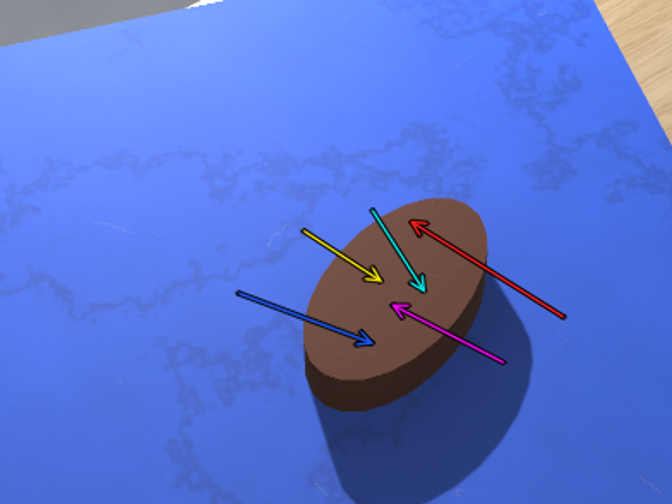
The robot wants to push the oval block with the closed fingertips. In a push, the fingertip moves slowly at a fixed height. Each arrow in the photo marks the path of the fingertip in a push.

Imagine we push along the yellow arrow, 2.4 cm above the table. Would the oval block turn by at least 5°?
No
